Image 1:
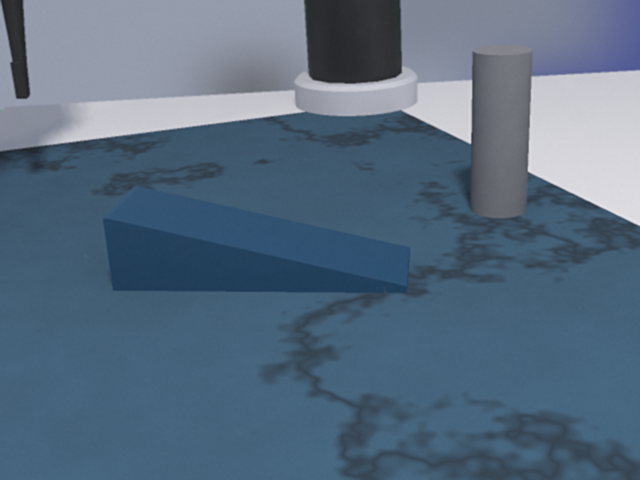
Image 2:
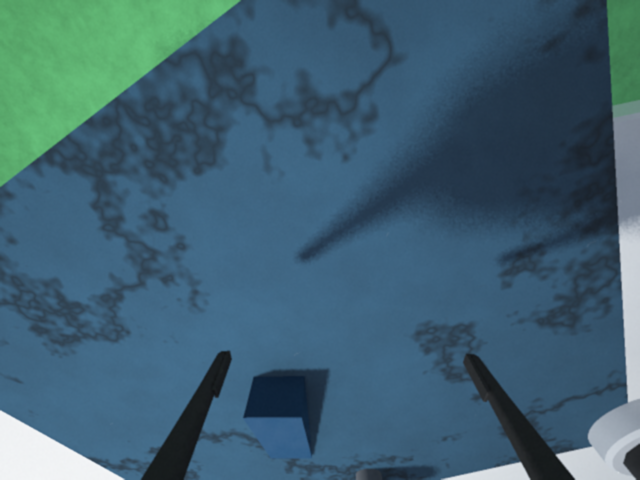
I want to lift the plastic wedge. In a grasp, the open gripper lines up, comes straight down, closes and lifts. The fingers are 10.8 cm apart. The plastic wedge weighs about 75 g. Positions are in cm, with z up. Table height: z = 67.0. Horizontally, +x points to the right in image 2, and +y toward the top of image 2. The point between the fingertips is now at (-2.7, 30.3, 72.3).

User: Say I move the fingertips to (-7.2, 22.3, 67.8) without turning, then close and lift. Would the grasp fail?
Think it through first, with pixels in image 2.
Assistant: Open fingertips: (205, 377) and (349, 379)
Their height above the table: 0.8 cm
Way in: clear.
Between the pads: nothing. They close 0.4 cm to the side of it.
Answer: Yes.

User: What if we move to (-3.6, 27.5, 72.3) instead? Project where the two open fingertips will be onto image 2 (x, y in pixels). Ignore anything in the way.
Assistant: (223, 391) and (433, 394)

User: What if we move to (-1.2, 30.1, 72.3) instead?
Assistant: (265, 358) and (496, 361)

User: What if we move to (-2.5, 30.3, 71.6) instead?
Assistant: (239, 343) and (462, 346)

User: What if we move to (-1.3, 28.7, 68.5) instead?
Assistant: (276, 322) and (453, 324)

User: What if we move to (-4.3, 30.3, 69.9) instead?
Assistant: (216, 317) and (414, 319)

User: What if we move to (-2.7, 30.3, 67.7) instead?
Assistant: (253, 292) and (429, 293)

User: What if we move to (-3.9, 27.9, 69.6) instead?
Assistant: (230, 344) and (413, 346)

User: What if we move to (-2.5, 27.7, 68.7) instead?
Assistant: (258, 336) and (431, 338)
